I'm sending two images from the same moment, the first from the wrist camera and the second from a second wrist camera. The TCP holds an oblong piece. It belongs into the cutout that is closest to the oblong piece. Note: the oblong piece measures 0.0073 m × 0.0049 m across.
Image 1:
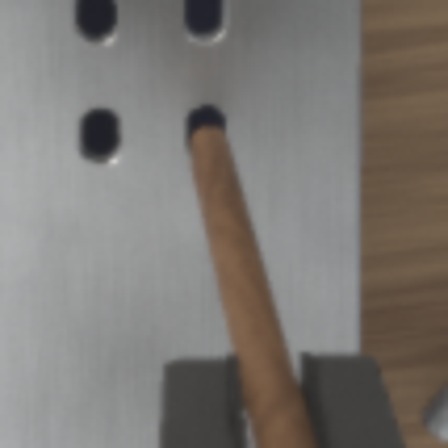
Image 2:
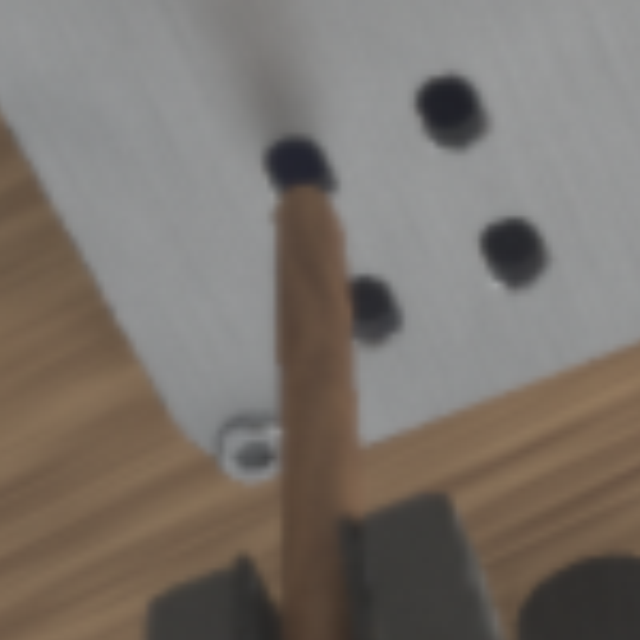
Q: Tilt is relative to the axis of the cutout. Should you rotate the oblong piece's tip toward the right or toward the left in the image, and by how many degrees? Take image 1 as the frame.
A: Toward the right, 3.2°

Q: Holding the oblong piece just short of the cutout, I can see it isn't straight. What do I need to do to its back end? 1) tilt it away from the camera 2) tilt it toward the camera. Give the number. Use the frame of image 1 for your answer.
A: 2

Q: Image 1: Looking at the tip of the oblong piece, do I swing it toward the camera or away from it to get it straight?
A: Away

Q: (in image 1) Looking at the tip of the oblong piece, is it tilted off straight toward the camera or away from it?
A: Toward
